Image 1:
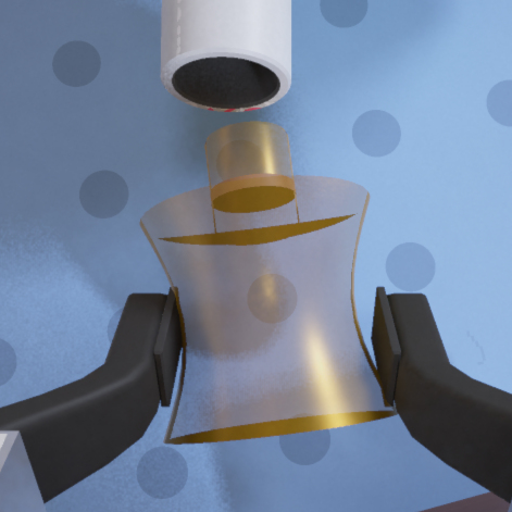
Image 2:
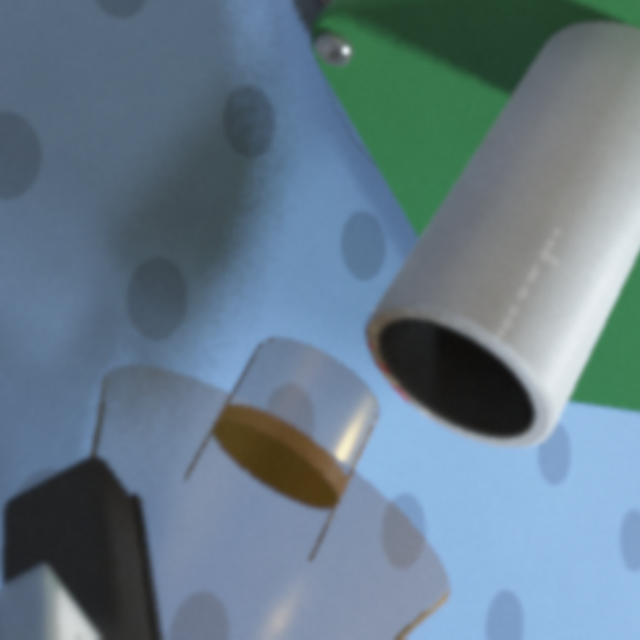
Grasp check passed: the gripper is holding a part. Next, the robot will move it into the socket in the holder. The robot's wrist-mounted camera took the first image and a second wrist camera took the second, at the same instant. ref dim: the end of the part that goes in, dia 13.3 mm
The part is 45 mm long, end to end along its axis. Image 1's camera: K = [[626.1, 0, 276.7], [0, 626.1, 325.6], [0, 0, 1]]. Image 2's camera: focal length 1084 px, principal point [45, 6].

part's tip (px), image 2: [318, 378]
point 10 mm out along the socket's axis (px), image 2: [403, 466]
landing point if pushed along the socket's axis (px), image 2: [322, 372]
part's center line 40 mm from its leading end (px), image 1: [277, 390]
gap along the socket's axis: 1 mm
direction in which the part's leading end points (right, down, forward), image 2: [0.55, -0.65, 0.52]
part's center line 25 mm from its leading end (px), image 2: [199, 610]
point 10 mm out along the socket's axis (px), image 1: [225, 157]
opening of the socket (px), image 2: [452, 378]
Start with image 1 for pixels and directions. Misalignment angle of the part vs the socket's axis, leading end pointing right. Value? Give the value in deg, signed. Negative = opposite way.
-7
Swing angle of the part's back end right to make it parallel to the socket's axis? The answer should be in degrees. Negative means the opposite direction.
-7
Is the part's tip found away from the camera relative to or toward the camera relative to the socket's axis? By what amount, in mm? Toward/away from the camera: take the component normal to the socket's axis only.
away, 16 mm
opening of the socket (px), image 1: [226, 84]
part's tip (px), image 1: [246, 138]
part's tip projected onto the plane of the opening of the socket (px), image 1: [246, 133]
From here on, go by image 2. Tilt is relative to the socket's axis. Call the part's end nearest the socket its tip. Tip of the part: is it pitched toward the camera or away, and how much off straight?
Toward, 5°
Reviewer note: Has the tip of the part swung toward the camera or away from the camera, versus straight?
The tip has swung 5° toward the camera.
